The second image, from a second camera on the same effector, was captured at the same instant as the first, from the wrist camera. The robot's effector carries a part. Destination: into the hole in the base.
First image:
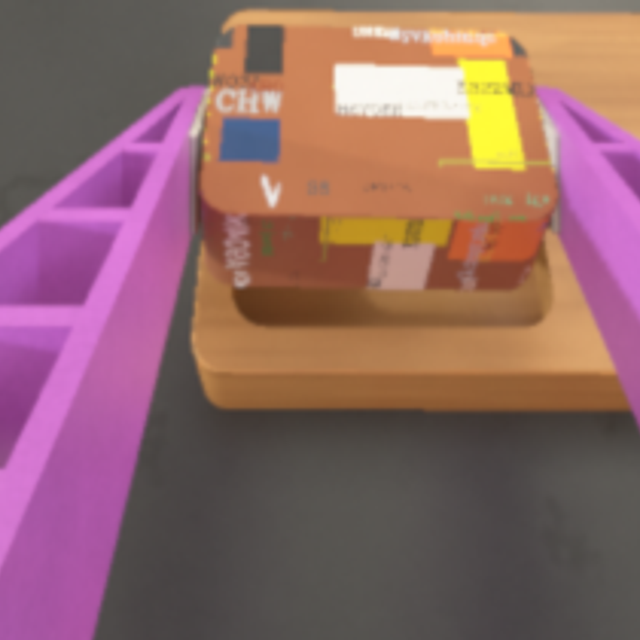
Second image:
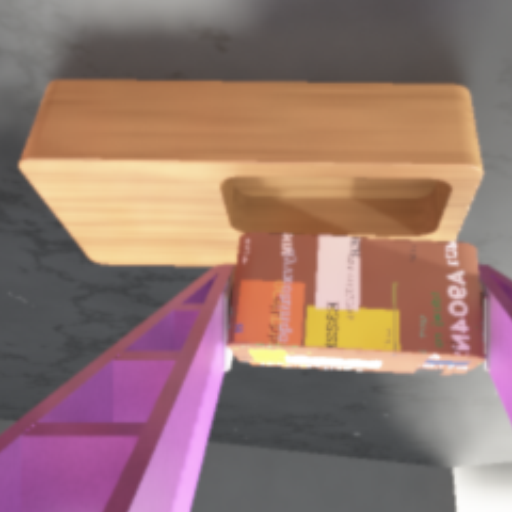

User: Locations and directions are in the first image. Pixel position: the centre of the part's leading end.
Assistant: (365, 187)

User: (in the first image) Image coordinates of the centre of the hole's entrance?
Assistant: (388, 216)

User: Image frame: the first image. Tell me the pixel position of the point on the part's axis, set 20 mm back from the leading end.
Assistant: (373, 128)

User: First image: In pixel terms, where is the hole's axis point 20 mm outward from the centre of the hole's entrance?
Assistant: (395, 173)

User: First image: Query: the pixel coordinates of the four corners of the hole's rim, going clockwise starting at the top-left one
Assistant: (243, 122), (523, 124), (560, 328), (228, 326)

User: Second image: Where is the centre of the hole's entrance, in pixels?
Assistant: (334, 208)

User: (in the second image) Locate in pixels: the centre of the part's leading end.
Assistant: (354, 256)

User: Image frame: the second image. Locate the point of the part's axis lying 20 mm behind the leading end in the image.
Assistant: (353, 338)

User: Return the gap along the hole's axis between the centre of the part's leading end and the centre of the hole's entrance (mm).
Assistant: 13 mm

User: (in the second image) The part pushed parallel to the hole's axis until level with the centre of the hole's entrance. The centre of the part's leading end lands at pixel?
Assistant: (353, 209)

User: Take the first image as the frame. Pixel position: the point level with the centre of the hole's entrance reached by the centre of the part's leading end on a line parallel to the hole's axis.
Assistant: (362, 215)

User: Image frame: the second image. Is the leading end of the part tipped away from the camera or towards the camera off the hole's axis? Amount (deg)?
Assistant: towards, 5°

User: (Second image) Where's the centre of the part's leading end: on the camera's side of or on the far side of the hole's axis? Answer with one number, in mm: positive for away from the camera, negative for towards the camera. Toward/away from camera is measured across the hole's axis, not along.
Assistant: 1

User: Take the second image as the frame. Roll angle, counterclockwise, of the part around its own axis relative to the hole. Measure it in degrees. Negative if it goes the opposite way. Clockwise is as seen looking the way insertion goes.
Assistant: 0

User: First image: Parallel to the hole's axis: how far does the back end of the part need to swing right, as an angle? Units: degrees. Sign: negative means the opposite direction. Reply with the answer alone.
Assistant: -1
